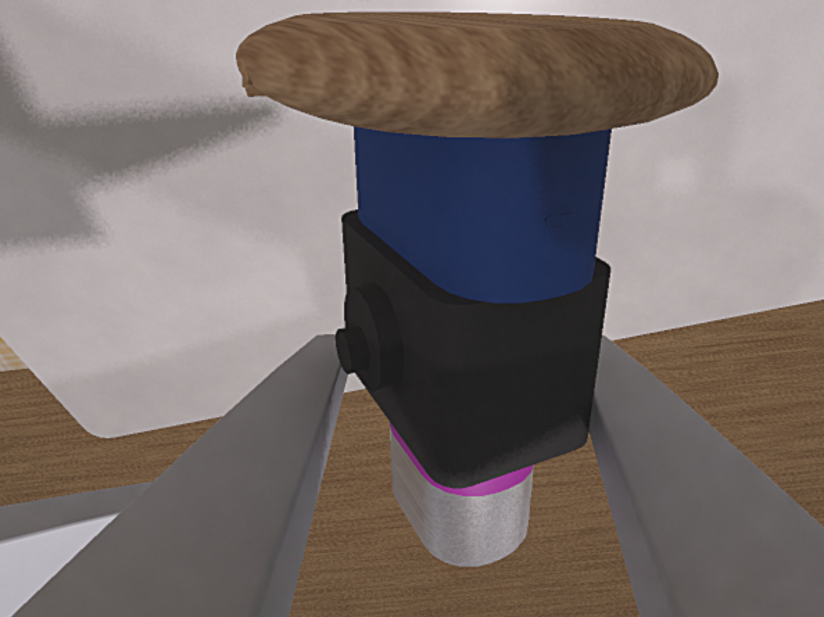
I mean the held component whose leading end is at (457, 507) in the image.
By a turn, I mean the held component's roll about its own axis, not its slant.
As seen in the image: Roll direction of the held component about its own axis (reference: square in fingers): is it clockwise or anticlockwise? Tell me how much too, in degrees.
Anticlockwise, 27.5 degrees
